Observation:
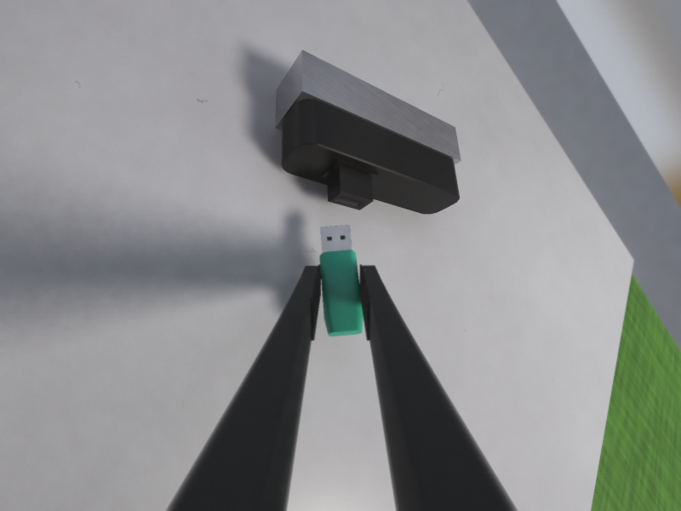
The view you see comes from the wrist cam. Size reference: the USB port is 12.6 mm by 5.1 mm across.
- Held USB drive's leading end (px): (335, 228)
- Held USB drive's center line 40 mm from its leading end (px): (344, 324)
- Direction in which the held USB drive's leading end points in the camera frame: [-0.09, -0.90, 0.42]
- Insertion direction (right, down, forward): [-0.03, -0.94, 0.34]
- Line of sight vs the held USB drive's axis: 62°
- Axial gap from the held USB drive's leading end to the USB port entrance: 15 mm
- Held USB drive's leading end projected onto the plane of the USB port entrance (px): (333, 196)
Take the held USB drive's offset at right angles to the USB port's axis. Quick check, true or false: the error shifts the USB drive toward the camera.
True
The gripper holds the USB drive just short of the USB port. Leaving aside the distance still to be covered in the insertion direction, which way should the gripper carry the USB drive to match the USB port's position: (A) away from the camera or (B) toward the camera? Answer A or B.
A
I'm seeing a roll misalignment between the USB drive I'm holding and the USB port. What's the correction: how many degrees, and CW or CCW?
34° CW
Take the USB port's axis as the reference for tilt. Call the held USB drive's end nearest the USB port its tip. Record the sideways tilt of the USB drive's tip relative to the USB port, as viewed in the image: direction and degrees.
Left, 3°
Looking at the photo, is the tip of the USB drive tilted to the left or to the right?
To the left.
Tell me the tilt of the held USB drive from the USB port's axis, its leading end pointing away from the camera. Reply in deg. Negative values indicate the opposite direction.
5
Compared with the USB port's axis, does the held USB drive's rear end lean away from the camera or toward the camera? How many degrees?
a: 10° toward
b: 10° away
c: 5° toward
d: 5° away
c
